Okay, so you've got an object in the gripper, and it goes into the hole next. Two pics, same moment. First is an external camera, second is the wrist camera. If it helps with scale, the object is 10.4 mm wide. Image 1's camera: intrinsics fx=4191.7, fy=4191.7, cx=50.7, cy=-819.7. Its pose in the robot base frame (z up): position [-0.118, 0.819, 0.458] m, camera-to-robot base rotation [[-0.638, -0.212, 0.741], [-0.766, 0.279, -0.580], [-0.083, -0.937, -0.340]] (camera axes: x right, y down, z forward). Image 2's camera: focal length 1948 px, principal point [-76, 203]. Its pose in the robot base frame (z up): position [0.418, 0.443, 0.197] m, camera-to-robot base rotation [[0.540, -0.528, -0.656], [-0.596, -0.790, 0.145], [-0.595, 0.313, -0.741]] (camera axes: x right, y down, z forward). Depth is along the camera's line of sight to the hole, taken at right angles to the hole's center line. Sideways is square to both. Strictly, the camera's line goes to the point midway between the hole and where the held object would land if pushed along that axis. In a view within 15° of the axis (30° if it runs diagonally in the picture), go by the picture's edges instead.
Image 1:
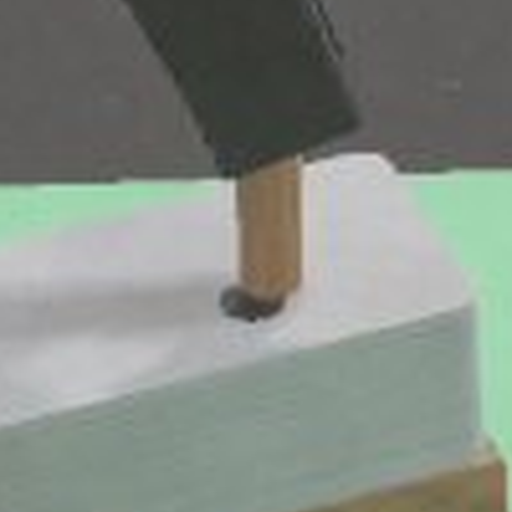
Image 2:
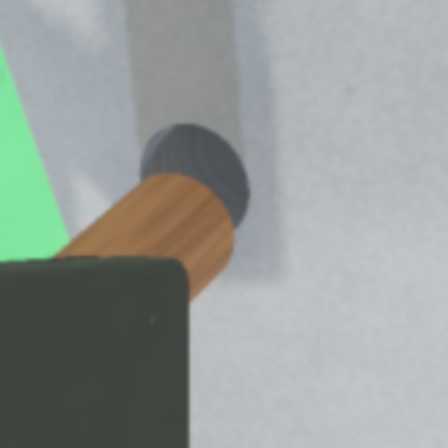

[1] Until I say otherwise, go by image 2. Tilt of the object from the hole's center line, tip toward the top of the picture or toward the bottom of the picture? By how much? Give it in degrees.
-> 5° up
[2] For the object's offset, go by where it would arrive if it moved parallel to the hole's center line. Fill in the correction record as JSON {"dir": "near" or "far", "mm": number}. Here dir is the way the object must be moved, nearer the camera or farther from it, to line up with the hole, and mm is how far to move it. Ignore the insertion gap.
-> {"dir": "near", "mm": 1.6}
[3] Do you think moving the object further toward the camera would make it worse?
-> No
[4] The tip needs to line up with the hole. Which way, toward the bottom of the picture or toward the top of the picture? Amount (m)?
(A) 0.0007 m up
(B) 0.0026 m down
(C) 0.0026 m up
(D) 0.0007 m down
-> C
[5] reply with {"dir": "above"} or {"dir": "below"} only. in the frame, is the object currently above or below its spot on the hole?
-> {"dir": "below"}
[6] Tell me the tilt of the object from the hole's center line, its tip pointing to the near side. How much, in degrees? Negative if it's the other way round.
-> -2
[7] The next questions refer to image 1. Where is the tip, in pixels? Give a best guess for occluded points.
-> [270, 286]
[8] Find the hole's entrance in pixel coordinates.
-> [252, 301]
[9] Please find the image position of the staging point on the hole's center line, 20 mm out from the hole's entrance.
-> [244, 194]
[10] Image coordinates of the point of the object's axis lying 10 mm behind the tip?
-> [269, 230]
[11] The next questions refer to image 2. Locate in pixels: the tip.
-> [183, 225]
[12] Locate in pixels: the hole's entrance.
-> [193, 183]
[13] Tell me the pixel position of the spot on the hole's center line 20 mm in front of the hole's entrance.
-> [69, 260]
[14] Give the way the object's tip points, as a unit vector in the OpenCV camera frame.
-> [0.52, -0.37, 0.77]
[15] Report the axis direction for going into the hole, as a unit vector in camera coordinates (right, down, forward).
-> [0.59, -0.31, 0.74]
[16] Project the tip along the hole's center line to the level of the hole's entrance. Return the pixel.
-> [197, 216]
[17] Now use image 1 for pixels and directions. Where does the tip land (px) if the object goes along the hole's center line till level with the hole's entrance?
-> [271, 299]
